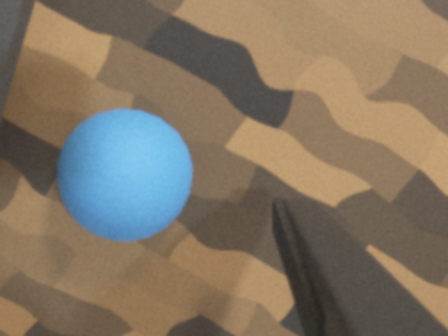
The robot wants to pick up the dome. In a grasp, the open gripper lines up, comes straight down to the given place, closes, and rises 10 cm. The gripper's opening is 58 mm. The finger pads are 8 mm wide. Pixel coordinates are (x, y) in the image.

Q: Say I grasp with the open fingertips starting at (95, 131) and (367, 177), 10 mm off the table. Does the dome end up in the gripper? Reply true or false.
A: false
